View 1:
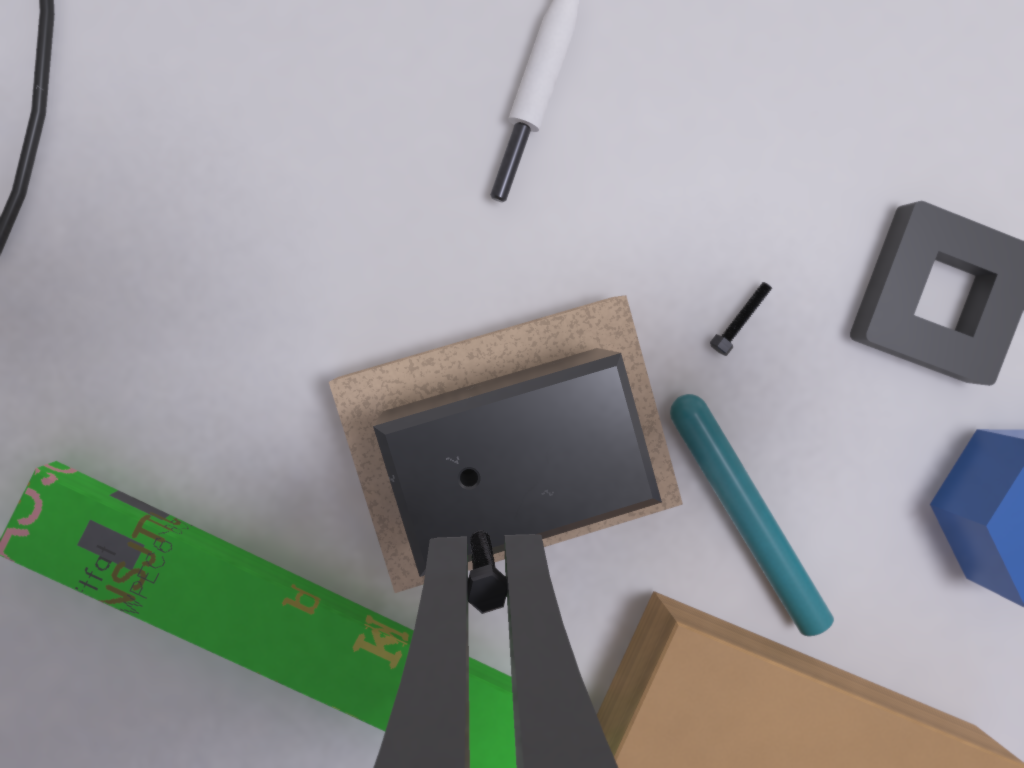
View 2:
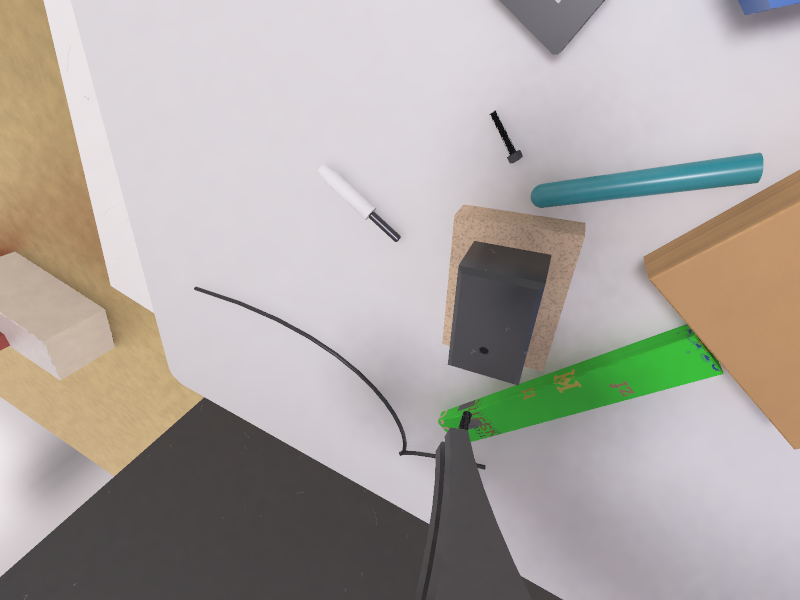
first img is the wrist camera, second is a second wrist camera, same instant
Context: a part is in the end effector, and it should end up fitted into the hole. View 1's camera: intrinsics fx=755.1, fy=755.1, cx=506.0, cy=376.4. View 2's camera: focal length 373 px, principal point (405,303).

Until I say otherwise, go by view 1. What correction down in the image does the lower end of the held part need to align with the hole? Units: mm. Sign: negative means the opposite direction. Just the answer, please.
-2.0
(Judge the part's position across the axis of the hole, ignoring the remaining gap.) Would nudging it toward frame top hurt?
No
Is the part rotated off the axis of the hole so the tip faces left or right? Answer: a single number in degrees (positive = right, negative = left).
0
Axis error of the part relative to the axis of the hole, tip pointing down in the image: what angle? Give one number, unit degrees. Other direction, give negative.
-2
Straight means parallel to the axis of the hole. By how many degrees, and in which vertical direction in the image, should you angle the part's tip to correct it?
2° down
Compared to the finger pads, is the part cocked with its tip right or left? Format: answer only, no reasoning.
left
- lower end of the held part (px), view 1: (480,539)
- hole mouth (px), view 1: (469,478)
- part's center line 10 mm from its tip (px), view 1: (483,564)
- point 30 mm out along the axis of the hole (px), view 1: (474,521)
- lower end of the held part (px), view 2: (467,413)
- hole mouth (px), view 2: (483,351)
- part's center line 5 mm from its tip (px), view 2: (464,425)
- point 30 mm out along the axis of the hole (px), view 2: (463,406)
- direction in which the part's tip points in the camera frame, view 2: [0.35, -0.53, 0.77]
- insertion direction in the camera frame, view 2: [0.39, -0.51, 0.77]
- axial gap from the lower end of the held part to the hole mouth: 32.6 mm
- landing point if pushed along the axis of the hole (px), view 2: (489,352)
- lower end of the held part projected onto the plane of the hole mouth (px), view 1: (472,488)
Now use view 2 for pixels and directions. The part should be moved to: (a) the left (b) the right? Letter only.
a
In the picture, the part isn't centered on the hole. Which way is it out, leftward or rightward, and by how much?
Rightward, 2.1 mm
